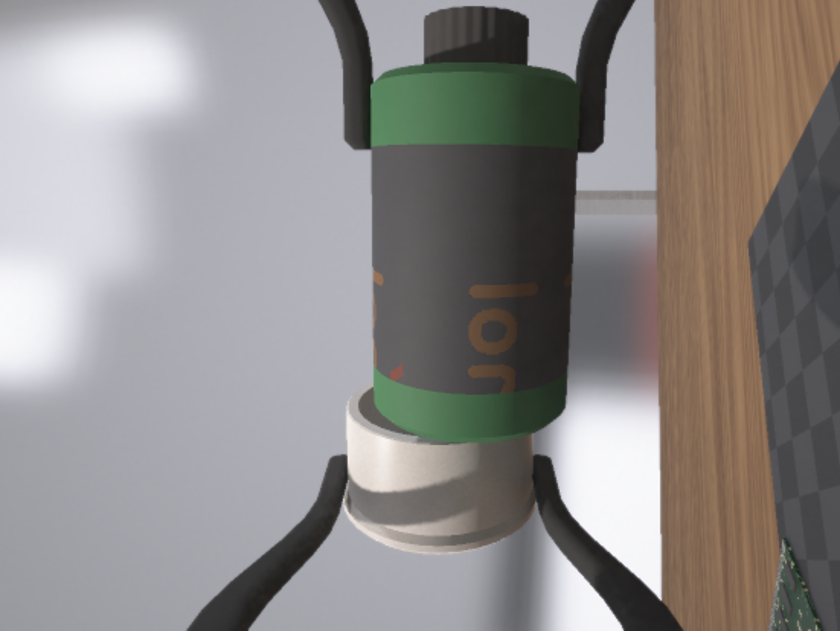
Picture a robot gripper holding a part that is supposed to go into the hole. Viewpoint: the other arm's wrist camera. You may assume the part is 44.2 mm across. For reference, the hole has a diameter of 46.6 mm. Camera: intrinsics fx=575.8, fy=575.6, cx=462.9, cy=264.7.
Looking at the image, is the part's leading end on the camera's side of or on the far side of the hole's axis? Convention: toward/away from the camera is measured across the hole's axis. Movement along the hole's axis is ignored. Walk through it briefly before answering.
Leading end at [469, 403], hole at [441, 400]
Gap along the axis ≈ 11.0 mm
Pushed straight in, it lands at [469, 447]
Its miss has a component of 46.3 px towards the camera
Scale that way ≈ 1.63 px/mm
Offset = 46.3 / 1.63 = 28.4 mm
Answer: Camera's side
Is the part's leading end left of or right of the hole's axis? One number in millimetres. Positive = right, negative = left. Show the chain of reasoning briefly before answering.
Leading end at [469, 403], hole at [441, 400]
Gap along the axis ≈ 11.0 mm
Pushed straight in, it lands at [469, 447]
Its miss has a component of 28.3 px right
Scale that way ≈ 3.84 px/mm
Offset = 28.3 / 3.84 = 7.4 mm
Answer: +7.4
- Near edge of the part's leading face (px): [472, 442]
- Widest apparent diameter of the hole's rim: 165 px
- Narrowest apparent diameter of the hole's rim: 65 px
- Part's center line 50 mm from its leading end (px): [473, 186]
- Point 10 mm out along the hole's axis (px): [441, 366]
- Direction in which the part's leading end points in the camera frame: [-0.01, 0.99, 0.16]
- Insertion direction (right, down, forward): [-0.01, 0.99, 0.16]
